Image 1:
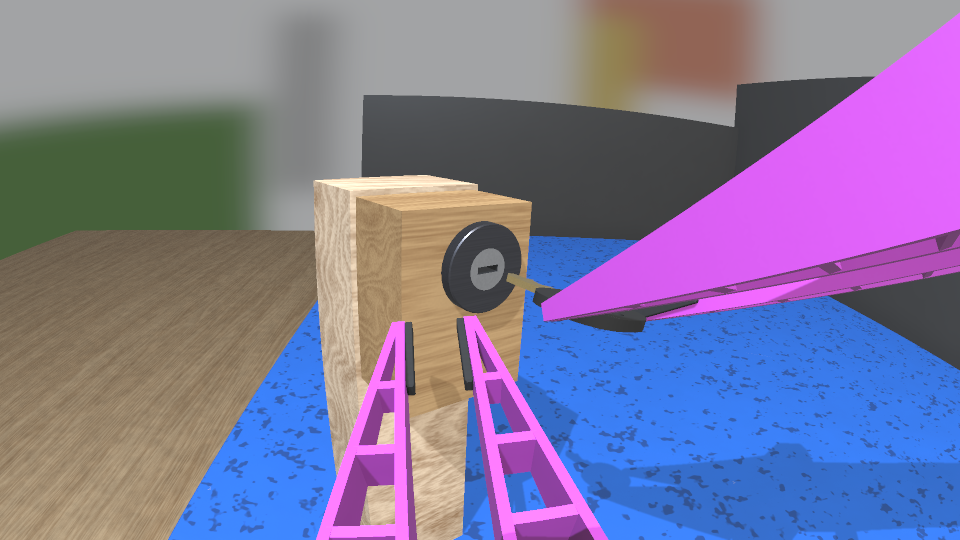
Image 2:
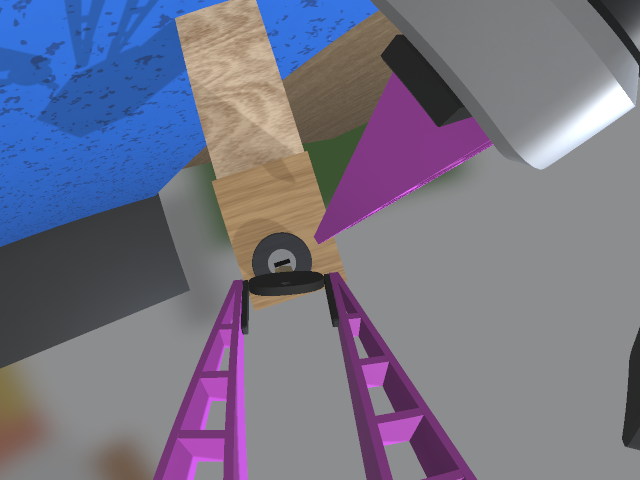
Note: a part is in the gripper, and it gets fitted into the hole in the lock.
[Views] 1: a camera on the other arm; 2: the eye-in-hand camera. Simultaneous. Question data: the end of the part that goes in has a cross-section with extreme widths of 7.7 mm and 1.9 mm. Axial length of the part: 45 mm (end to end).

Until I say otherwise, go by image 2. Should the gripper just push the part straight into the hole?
Not yet. Turn the part 14° counterclockwise, as seen from its rear end. Move the part 0.6 mm up in the image. Then guide it straight in.
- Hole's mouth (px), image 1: (487, 269)
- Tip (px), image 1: (510, 276)
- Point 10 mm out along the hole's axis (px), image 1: (508, 277)
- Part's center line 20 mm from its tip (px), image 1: (557, 295)
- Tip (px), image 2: (282, 268)
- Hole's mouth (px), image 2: (282, 263)
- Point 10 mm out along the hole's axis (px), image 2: (282, 266)
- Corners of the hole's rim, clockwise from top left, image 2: (273, 263), (289, 258), (290, 262), (274, 267)
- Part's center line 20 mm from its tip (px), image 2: (284, 276)
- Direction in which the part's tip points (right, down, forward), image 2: [-0.14, -0.09, 0.99]
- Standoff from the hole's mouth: 10.7 mm
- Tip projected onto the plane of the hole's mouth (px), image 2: (282, 264)
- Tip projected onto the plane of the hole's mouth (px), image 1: (487, 267)
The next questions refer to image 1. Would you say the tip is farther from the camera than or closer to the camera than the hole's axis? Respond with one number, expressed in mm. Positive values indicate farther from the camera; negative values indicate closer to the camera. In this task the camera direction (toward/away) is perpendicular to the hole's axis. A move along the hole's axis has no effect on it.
-0.3
